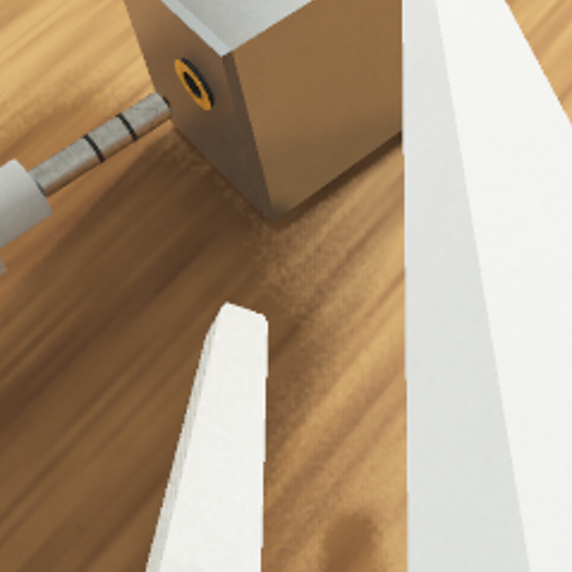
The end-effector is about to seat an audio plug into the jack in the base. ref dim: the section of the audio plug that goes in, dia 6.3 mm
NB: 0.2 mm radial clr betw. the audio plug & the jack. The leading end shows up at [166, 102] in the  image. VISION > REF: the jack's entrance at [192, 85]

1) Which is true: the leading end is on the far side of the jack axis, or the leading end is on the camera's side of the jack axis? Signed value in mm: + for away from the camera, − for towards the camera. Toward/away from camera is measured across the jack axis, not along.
0.1
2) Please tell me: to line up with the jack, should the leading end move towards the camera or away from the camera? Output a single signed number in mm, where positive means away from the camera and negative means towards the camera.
-0.1
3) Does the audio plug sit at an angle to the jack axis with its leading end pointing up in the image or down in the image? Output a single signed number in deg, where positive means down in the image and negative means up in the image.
0
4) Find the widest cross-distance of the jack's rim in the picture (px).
33 px
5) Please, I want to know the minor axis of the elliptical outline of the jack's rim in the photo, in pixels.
8 px
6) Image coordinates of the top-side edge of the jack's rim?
[183, 71]
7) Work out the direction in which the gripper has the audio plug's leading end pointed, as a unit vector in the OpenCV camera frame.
[0.74, -0.53, 0.41]
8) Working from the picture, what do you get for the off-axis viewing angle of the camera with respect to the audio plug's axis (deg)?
77°
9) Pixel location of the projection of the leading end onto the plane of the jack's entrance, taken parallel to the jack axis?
[192, 85]
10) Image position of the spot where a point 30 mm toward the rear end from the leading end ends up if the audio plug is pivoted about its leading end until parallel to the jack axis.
[33, 186]
